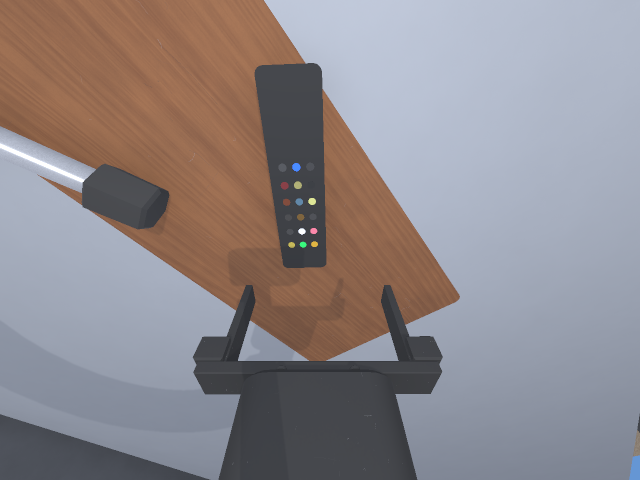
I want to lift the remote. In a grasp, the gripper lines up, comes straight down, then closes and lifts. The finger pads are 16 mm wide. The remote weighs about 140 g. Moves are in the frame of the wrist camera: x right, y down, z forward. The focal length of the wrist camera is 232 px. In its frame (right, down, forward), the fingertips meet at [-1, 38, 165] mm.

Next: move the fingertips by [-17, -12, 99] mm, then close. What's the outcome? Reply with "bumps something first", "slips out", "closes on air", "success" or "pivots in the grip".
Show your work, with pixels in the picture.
Open fingertips: [264, 262] and [344, 262]
Their height above the table: 13 mm
Way in: clear.
The fingers overlap it by 7 mm from their tips.
Width at the pads: 47 mm
Once gripped, the pads press on it head-on.
Weight: about 140 g
Center of mass: [299, 185], 87 mm horizontally from the middle of where it's gripped
The pads can hold that.
Answer: success

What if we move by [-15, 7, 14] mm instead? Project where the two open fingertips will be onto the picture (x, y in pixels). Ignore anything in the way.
[240, 297] and [358, 297]

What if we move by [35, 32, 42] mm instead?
[307, 317] and [408, 317]

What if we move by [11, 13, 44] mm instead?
[280, 296] and [381, 296]

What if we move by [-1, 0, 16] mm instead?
[259, 288] and [376, 288]
